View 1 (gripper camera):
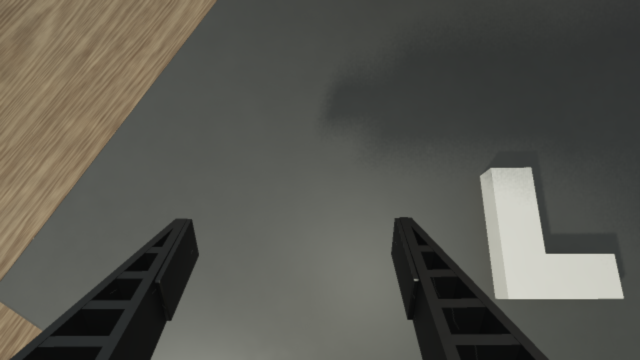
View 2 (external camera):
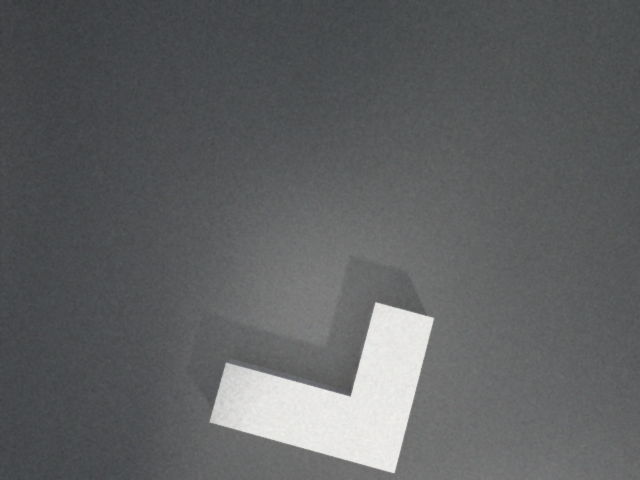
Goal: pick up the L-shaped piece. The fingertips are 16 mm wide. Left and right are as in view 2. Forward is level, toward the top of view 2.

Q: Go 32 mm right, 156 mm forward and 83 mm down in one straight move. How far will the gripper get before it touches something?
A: About 166 mm
